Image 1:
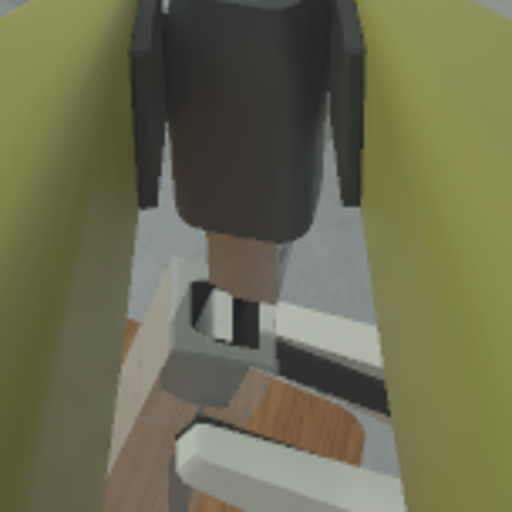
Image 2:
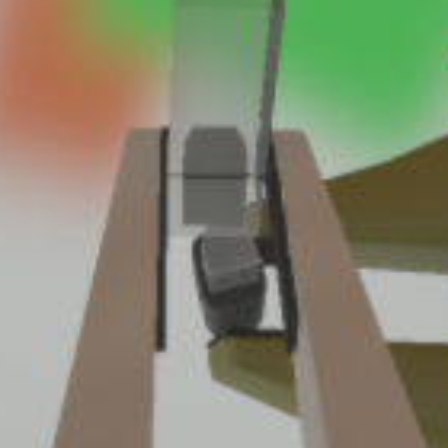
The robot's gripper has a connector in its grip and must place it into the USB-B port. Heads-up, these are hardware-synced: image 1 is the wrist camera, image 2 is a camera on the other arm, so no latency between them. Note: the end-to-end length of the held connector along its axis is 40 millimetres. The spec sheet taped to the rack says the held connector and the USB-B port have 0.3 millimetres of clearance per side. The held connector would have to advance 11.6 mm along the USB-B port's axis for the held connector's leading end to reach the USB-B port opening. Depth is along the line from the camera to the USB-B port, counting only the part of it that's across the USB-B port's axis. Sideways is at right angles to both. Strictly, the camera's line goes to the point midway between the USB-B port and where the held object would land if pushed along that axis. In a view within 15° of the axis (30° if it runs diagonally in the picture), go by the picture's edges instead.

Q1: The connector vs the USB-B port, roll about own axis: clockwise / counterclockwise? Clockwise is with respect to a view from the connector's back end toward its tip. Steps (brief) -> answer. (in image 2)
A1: Across its tip, its midline runs from (202, 251) to (253, 237)
Matched to the USB-B port, that would run from (202, 245) to (254, 244)
So it's rolled about 14° clockwise
Final answer: Clockwise

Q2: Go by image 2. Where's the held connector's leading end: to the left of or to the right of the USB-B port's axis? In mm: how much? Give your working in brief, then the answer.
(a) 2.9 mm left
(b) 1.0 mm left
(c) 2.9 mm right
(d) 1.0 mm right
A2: Tip at (228, 244), USB-B port at (211, 203)
Gap along the axis ≈ 11.6 mm
Pushed straight in, it lands at (232, 197)
Its miss has a component of 20.1 px right
Scale that way ≈ 6.92 px/mm
Offset = 20.1 / 6.92 = 2.9 mm
Final answer: c

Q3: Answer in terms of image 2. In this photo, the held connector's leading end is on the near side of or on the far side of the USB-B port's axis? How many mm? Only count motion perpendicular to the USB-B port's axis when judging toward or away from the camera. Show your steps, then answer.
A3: Image 2: tip at (228, 244), USB-B port at (211, 203)
Image 1: tip at (250, 267), USB-B port at (225, 310)
Let g be the gap along the axis, d the offset away from image 2's camera, and s the offset to the right in image 2
s ≈ 2.9 mm
In image 2 it looks 6.0 mm out along the axis: 0.6 g - 0.8 d + 0.01 s = 6.0
In image 1 it looks 0.2 mm across the axis (right is positive): -0.88 d + 0.48 s = 0.2
Solving: g = 11.8 mm, d = 1.4 mm
Final answer: 1.4 mm to the far side

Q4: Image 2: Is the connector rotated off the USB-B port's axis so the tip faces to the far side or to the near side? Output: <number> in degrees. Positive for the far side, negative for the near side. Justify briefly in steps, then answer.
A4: Tip at (228, 244)
30 mm back along its center line: (229, 291)
If it were straight, that would be at (219, 349)
The difference has a component of 52.9 px to the far side
At about 5.25 px/mm, that's 52.9 / 5.25 = 10.1 mm
Its back end leans asin(10.1 / 30) = 20° that way, so its tip points to the near side
Final answer: -20
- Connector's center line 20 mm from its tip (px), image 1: (248, 138)
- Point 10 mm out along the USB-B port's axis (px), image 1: (254, 255)
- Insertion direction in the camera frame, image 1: [-0.32, 0.72, 0.62]
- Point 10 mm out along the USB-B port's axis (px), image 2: (209, 244)
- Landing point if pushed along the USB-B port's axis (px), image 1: (215, 332)

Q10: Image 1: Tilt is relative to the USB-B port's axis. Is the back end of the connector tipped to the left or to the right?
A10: left

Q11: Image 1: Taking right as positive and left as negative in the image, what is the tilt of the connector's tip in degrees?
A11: 16°
